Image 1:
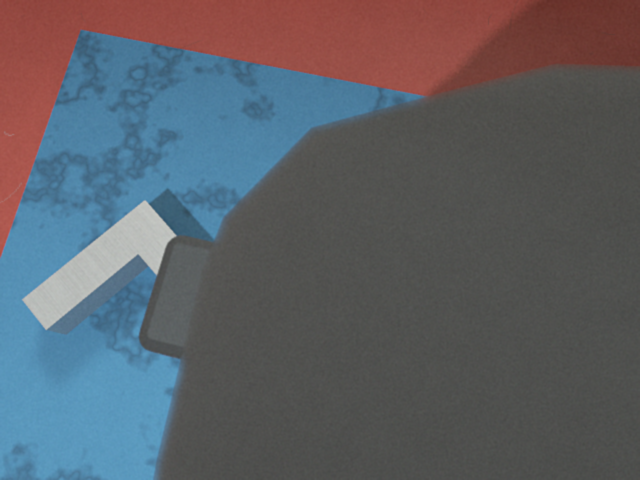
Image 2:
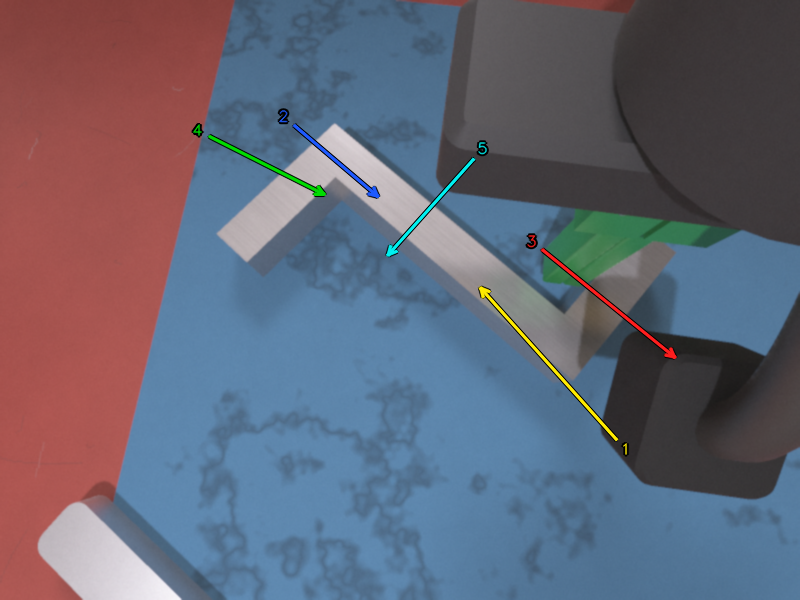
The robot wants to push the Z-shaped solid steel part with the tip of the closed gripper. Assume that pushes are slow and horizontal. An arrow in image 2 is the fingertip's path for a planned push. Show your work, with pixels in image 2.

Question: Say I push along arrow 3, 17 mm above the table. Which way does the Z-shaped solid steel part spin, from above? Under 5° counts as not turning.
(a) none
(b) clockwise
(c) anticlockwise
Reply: Center of mass: (443, 252)
Path: (542, 250) to (674, 357)
Looking along the push, its line passes 30 mm left of the center of mass.
Pushing on the left turns it clockwise.
Answer: b
